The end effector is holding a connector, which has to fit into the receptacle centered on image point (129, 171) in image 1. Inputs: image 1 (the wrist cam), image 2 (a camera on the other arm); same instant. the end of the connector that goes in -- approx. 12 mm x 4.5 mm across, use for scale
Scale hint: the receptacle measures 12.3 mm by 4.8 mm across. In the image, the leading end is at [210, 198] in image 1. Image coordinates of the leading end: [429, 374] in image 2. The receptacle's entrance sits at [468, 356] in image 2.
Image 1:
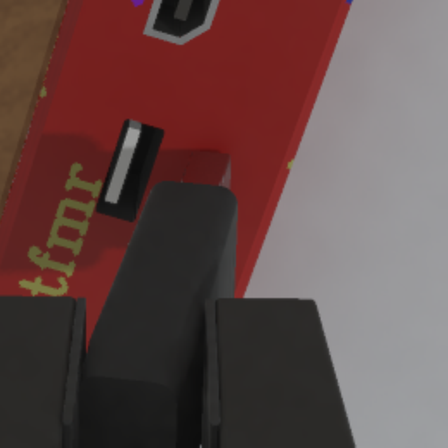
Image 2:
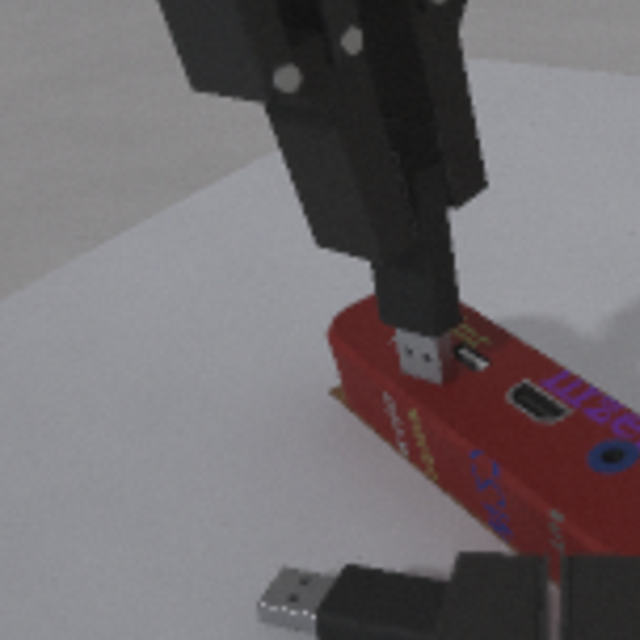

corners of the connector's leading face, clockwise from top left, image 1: [192, 149], [231, 153], [228, 247], [189, 243]
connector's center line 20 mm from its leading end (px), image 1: [179, 292]
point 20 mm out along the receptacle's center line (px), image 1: [117, 261]
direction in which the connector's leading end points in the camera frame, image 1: [0.13, -0.31, 0.94]
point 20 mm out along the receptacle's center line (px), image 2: [448, 275]
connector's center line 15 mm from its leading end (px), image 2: [419, 309]
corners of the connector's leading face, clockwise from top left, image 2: [401, 372], [416, 363], [457, 377], [442, 386]
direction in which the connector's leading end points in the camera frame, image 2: [0.07, 0.92, 0.38]
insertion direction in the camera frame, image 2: [0.14, 0.86, 0.49]
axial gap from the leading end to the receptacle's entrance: 0.5 mm
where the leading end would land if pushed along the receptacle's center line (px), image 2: [429, 376]
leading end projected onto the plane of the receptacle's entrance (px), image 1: [210, 196]
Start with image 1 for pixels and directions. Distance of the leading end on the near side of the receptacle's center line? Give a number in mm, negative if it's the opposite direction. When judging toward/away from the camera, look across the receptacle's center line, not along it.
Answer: -2.5
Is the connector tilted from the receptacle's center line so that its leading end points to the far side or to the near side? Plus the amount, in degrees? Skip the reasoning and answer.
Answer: near side, 1°
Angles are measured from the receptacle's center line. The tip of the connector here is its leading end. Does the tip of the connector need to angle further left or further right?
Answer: Further left
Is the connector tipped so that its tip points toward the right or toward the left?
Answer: Its tip points toward the right.
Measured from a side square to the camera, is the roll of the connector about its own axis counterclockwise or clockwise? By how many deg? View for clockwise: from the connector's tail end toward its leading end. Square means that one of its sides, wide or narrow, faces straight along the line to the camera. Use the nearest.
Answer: counterclockwise, 14°
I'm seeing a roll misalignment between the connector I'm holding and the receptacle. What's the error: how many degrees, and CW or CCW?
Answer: 16° CCW
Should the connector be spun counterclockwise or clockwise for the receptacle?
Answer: Clockwise
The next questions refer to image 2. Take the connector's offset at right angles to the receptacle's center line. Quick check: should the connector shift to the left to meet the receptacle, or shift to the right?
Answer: It should shift to the right.
